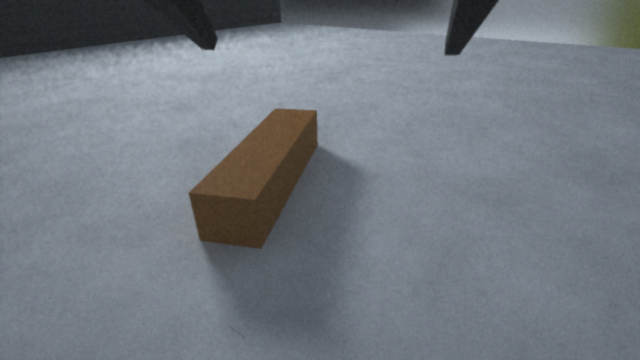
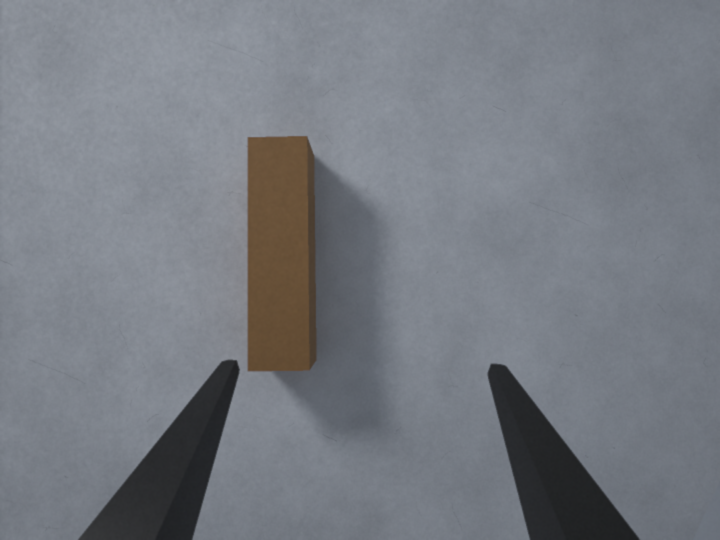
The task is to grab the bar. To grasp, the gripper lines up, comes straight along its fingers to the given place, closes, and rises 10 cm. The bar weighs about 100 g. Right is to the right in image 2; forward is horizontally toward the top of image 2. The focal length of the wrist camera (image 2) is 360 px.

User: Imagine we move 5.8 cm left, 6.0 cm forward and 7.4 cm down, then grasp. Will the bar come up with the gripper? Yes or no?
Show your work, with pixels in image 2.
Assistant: Open fingertips: (184, 230) and (339, 232)
Their height above the table: 1.7 cm
Way in: clear.
The fingers overlap it by 1.8 cm from their tips.
Width at the pads: 3.1 cm
Once gripped, the pads press on it head-on.
Weight: about 100 g
Center of mass: (283, 254)
The pads can hold that.
Answer: Yes
